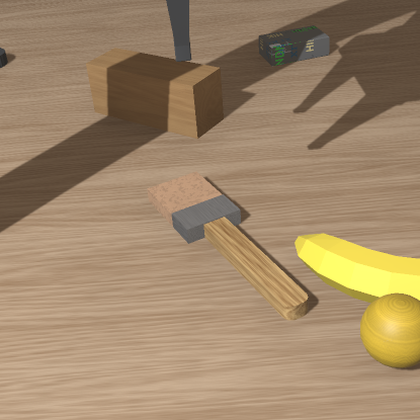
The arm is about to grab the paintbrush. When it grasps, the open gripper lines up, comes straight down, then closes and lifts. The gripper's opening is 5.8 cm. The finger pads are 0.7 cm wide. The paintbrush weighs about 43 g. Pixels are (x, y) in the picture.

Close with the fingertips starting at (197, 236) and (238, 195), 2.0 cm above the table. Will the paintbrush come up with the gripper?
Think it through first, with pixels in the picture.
Way in: clear.
Between the pads: nothing. They close 0.7 cm short of it.
Answer: No
